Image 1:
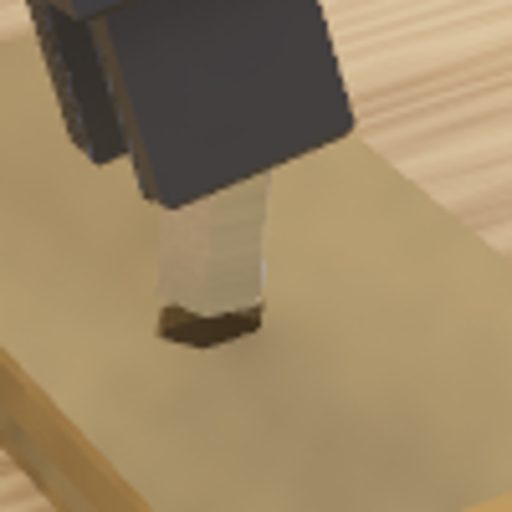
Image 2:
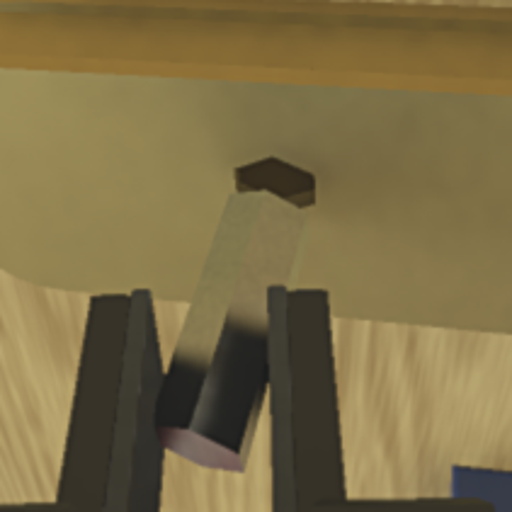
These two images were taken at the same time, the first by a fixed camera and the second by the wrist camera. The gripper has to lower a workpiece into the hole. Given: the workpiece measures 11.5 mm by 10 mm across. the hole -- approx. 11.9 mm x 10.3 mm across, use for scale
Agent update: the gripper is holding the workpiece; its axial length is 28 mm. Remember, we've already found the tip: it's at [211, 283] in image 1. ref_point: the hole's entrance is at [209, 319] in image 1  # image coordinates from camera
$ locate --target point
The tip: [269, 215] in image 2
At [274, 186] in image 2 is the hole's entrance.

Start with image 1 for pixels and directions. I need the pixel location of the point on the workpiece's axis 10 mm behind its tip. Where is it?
[216, 198]

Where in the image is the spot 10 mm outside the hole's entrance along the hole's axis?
[196, 229]

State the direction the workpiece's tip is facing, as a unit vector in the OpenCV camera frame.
[-0.07, 0.84, 0.55]

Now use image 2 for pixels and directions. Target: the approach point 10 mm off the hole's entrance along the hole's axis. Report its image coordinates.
[265, 255]

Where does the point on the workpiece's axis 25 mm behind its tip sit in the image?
[204, 423]

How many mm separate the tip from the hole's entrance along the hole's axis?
3.9 mm

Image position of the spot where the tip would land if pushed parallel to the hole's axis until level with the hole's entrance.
[273, 189]

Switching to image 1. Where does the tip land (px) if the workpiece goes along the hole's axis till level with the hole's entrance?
[216, 318]

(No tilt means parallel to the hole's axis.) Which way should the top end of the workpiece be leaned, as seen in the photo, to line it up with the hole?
Left

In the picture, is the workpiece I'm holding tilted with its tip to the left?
Yes

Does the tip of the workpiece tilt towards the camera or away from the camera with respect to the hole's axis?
Away

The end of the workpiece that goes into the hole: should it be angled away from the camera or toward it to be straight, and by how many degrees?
Toward the camera, 7°

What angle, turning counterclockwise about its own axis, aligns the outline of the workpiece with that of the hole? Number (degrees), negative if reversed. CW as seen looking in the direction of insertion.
1

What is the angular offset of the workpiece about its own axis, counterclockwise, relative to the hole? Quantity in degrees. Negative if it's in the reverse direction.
-1

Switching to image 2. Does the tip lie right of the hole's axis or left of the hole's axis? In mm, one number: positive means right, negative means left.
-0.2

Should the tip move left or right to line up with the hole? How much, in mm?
Right, 0.2 mm
